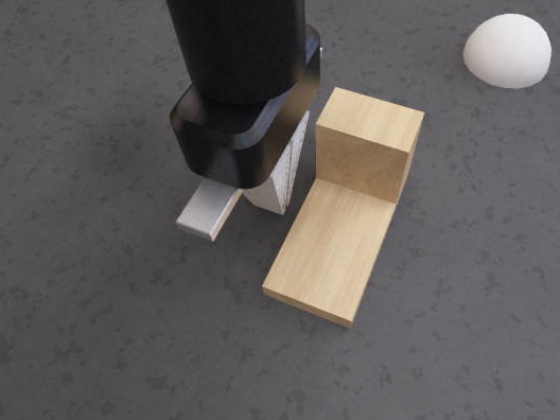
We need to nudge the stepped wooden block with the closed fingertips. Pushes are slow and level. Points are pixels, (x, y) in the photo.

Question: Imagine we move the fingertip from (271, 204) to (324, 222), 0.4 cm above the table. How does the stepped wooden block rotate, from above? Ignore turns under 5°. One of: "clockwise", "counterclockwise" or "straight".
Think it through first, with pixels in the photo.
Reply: In the photo, it goes mostly right.
The center of mass is at (354, 185). Projected to the push's height, it's at (352, 201).
The push's line passes below the center of mass.
Pushing right, below the center of mass, turns it counterclockwise.
Answer: counterclockwise
